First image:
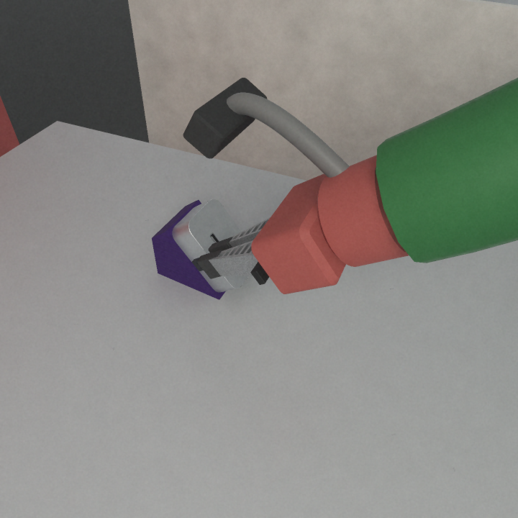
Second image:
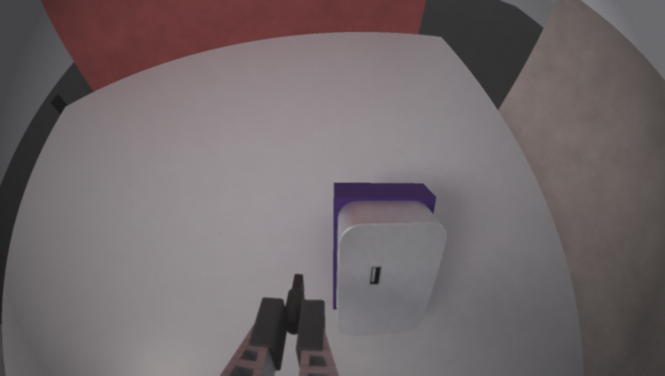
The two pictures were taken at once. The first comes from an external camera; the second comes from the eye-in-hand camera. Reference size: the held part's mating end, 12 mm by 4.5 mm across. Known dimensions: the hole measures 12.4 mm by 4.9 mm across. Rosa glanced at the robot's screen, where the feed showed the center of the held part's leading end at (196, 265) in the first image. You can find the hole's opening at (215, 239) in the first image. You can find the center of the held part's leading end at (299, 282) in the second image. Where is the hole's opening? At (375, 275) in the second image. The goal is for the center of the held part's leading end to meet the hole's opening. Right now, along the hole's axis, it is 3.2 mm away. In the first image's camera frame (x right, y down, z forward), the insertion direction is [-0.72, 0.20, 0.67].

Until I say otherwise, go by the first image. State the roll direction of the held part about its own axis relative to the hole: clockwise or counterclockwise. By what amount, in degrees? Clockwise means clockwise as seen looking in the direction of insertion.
0.3° counterclockwise
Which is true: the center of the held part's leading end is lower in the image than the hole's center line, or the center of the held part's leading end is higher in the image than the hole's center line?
Lower
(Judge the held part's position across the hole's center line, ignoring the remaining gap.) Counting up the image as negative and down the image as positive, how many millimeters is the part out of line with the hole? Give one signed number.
+17.9 mm
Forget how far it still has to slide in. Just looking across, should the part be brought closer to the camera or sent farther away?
farther away
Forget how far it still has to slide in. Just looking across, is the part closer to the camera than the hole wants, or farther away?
closer
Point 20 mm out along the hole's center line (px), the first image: (228, 234)
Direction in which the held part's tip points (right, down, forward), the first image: [-0.72, 0.20, 0.67]
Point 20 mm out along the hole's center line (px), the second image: (381, 302)
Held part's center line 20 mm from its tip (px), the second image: (295, 310)
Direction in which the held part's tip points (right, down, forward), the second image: [0.00, -0.35, 0.94]
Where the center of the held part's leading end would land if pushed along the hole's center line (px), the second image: (300, 278)
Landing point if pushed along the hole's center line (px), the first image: (194, 265)
